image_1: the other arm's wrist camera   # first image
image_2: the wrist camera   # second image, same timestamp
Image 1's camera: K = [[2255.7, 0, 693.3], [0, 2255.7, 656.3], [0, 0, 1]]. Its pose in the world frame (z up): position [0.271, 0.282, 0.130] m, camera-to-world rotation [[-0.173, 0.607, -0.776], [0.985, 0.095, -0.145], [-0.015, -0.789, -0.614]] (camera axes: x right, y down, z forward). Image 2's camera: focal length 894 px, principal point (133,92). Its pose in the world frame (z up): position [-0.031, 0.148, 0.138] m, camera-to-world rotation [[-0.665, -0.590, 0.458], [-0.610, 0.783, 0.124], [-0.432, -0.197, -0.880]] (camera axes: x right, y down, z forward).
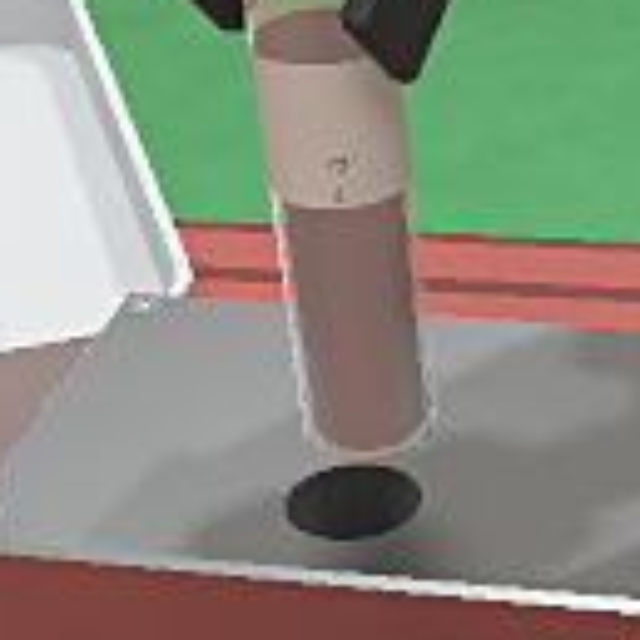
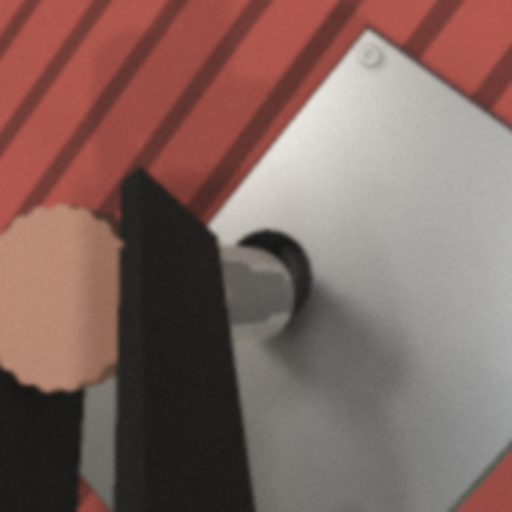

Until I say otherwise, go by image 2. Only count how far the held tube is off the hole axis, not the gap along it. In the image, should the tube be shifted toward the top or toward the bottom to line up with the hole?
Toward the top

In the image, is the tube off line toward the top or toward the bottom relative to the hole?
Toward the bottom
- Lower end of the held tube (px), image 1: (371,428)
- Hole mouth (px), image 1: (353,501)
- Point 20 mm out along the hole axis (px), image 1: (337,380)
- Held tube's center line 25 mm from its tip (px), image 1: (352,270)
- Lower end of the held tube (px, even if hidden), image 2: (250,294)
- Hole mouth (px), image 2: (267,275)
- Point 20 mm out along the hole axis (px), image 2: (236,273)
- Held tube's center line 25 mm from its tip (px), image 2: (206,294)
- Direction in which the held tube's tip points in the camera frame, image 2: [0.43, 0.20, 0.88]
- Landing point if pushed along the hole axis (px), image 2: (266,294)
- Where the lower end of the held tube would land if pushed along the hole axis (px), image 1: (379,493)

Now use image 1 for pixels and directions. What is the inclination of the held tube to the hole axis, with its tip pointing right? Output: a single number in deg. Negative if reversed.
0.0
